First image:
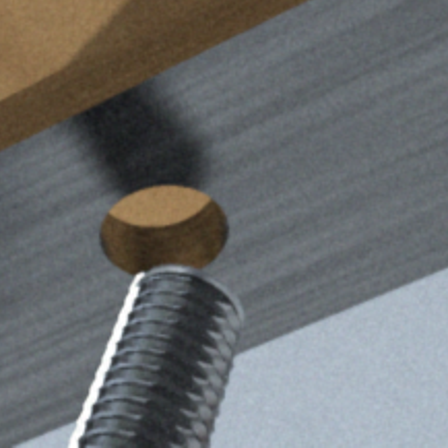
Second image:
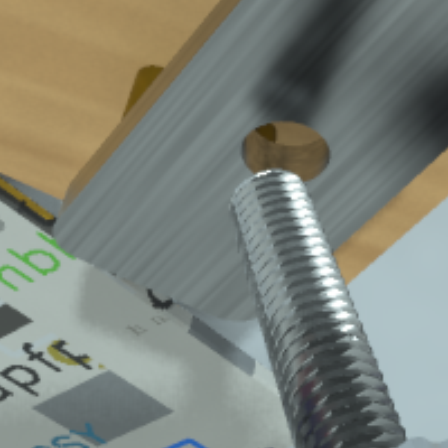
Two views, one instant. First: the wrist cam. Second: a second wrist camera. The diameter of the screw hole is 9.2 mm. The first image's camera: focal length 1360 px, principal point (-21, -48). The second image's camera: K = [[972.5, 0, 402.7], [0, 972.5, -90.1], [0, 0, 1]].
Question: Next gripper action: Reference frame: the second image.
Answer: Swing the held bolt's back end 18° left and 12° to the far side, pivoting on its leading end. Move the held bolt 1.1 mm right. Then guide it straight in.
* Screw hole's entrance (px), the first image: (164, 233)
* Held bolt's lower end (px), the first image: (188, 305)
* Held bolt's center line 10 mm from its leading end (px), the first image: (148, 421)
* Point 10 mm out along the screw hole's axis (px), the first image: (181, 344)
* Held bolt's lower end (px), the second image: (267, 200)
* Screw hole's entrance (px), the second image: (285, 153)
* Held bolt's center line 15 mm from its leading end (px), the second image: (306, 315)
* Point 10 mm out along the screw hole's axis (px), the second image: (274, 233)
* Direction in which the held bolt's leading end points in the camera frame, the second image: [-0.34, -0.39, 0.86]
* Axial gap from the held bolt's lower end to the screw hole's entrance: 6.2 mm
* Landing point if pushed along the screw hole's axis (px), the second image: (274, 152)
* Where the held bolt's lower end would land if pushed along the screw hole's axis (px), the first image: (177, 238)

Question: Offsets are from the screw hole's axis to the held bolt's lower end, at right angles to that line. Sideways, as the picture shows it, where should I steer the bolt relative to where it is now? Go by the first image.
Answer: Further left
